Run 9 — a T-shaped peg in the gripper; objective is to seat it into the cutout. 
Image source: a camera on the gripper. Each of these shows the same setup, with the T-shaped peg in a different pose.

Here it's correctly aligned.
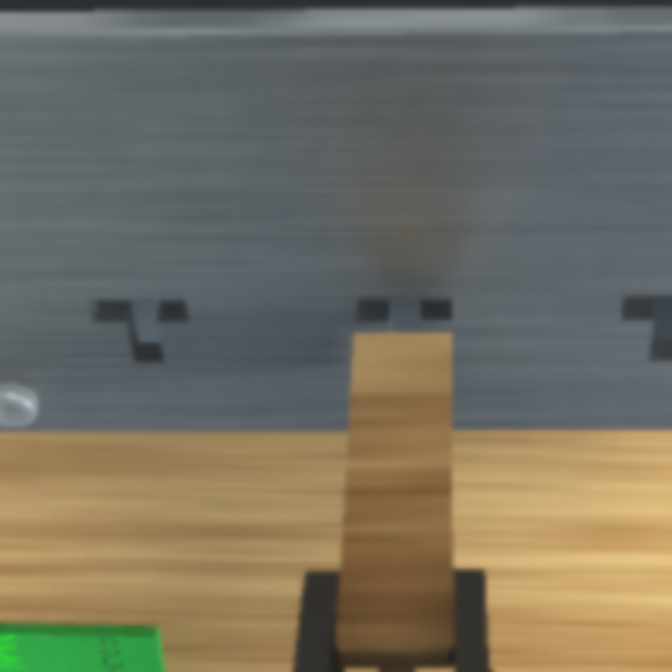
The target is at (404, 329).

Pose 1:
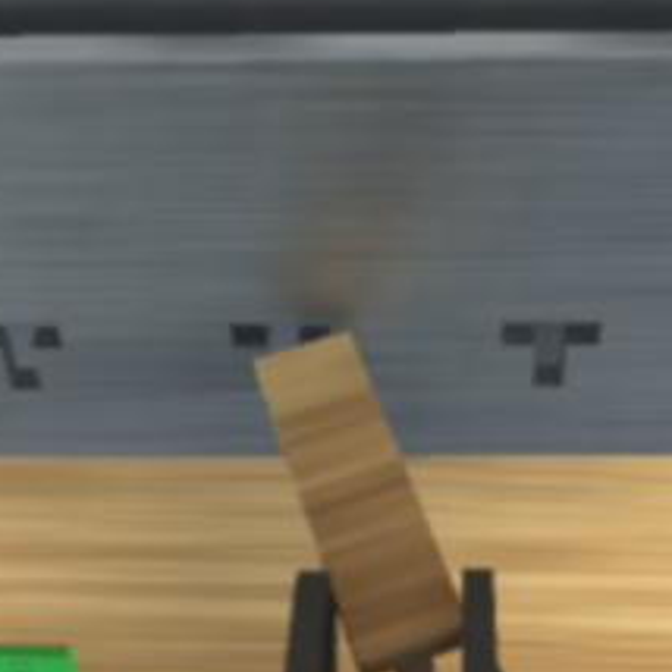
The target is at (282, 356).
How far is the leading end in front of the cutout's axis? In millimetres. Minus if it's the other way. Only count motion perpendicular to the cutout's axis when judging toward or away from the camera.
0.5

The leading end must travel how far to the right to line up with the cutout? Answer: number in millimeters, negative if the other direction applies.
-2.4

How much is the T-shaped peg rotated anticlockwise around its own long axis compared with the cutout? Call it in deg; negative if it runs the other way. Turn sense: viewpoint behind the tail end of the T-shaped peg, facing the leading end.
3

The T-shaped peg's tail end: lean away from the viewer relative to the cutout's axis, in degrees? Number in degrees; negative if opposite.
-3

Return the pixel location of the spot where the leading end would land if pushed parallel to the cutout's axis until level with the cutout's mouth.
(308, 354)

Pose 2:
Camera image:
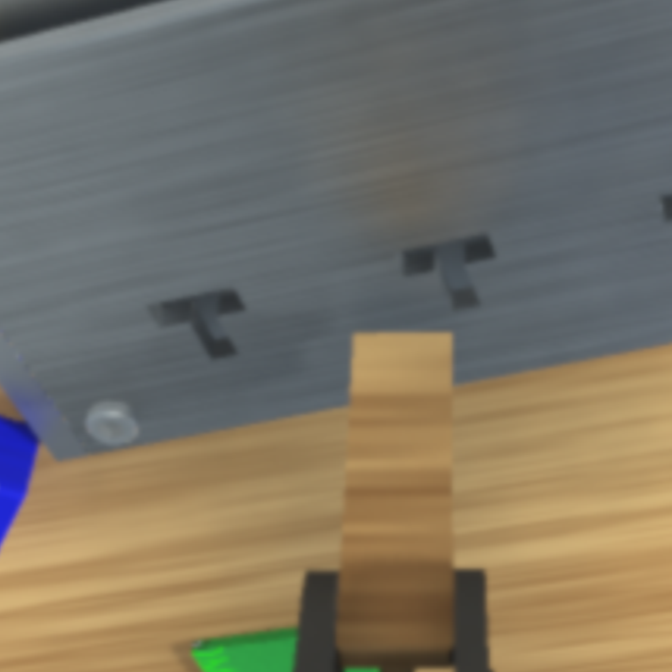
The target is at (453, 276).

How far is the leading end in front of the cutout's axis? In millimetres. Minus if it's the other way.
-4.7

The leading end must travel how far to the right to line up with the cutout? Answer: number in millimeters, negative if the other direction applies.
4.6

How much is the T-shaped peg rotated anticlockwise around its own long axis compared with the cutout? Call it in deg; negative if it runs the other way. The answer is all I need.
-16

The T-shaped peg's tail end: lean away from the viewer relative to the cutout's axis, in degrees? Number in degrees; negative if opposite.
0

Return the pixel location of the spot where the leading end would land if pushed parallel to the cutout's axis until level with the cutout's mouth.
(405, 309)

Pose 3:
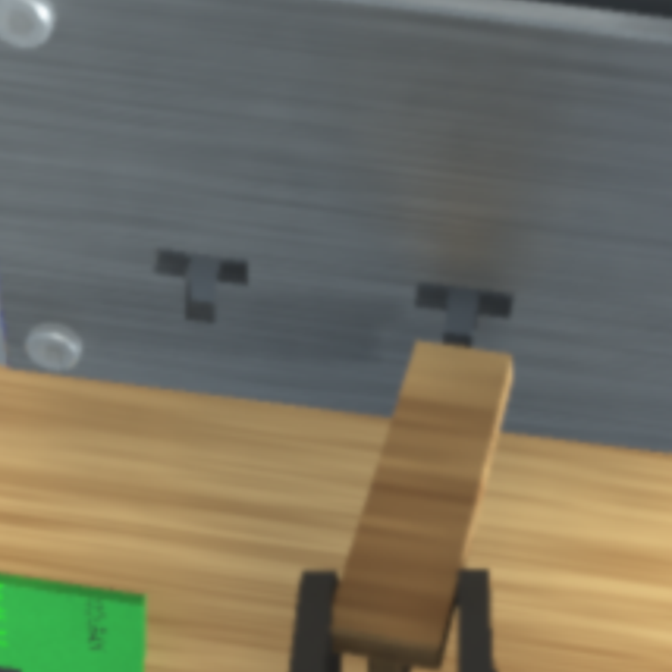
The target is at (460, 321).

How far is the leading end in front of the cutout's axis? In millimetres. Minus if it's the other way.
-2.2

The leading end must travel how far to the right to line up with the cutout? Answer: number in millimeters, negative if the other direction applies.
-0.9

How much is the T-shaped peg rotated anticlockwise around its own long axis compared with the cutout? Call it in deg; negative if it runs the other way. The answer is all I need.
6

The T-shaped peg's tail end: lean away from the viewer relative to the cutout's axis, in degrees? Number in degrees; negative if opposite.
-2

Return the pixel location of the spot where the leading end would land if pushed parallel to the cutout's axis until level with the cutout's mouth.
(468, 338)

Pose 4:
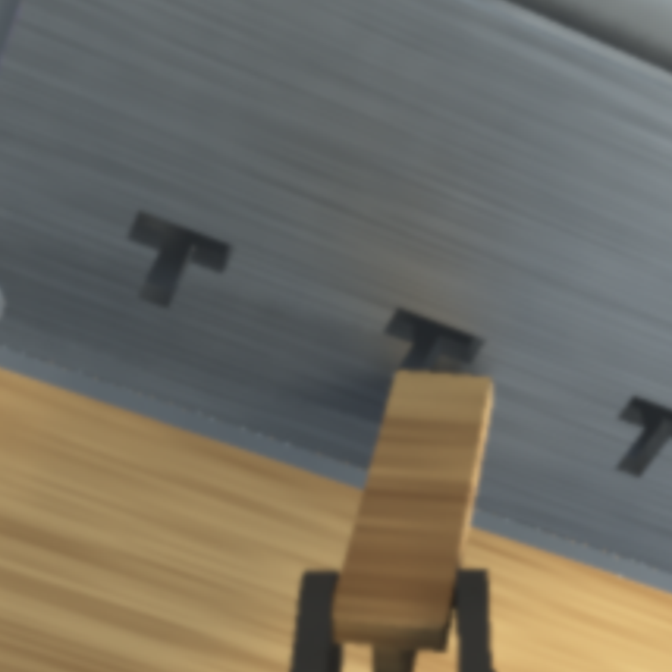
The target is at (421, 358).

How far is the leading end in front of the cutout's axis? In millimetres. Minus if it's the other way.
-5.6

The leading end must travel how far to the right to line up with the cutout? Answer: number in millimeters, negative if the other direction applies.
-2.1

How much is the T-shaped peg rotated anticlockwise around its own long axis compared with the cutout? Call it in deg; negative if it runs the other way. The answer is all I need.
27

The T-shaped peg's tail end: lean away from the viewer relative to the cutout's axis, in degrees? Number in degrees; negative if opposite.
-5

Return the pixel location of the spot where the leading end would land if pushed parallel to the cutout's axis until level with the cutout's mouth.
(444, 402)

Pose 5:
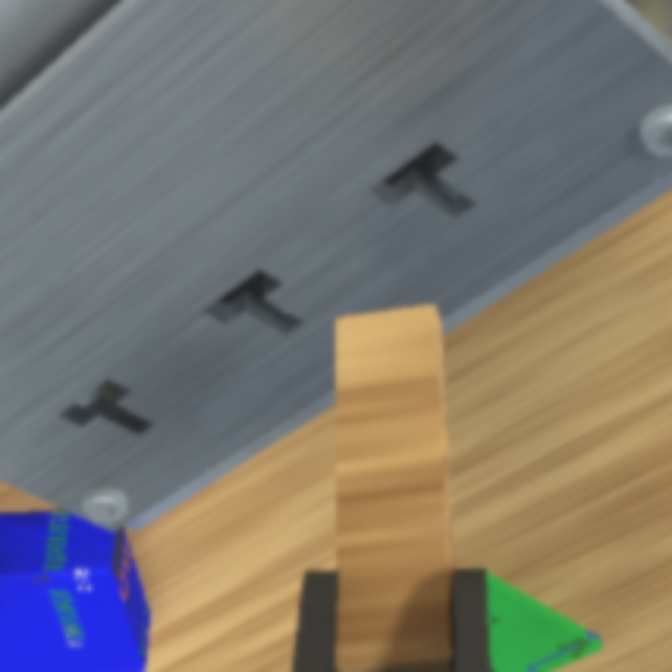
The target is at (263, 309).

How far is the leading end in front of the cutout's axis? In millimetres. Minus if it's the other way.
16.4

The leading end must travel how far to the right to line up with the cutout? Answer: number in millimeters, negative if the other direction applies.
-13.1

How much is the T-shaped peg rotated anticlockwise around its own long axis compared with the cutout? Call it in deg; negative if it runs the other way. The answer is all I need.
-33

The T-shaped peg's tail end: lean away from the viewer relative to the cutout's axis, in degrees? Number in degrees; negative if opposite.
7

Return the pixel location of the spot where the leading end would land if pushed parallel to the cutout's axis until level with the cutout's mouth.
(389, 202)

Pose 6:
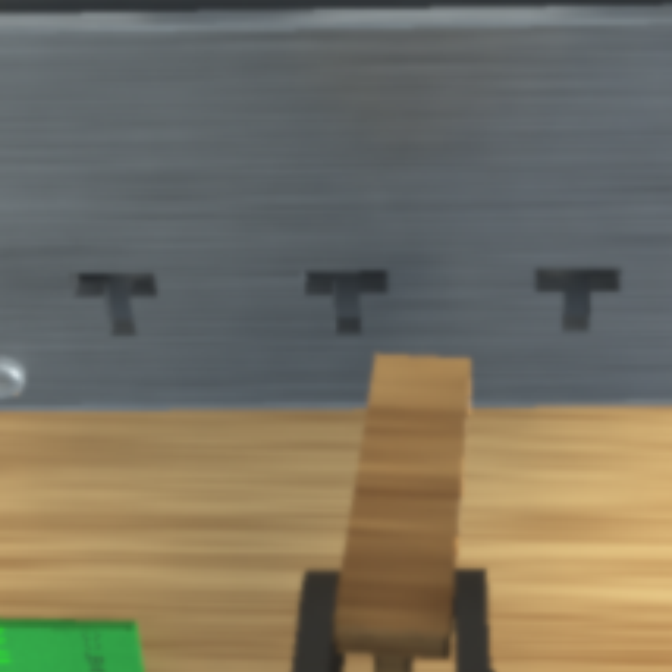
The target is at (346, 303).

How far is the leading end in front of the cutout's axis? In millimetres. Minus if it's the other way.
8.2

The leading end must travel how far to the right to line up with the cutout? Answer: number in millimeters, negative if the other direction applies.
-8.3

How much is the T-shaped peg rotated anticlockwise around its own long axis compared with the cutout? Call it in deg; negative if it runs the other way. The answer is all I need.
-1

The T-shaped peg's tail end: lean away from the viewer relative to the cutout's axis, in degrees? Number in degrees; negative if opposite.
-3

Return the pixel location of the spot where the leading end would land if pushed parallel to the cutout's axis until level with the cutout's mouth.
(426, 248)

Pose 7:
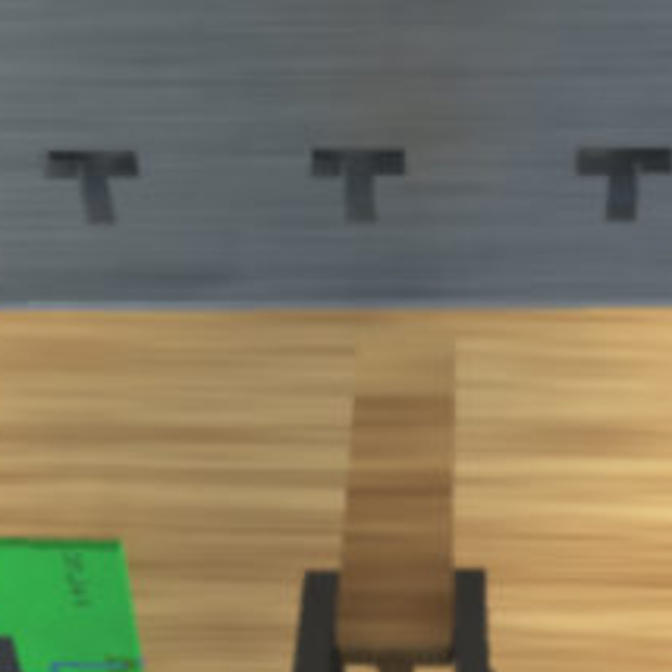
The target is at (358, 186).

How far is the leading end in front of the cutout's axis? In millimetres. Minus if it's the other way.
-11.7

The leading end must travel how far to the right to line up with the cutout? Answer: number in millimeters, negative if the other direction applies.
-5.5

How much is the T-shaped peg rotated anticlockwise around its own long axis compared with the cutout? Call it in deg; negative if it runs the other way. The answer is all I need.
0

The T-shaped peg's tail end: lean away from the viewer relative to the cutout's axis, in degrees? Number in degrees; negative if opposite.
0

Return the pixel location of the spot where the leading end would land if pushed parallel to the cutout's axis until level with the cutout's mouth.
(410, 277)
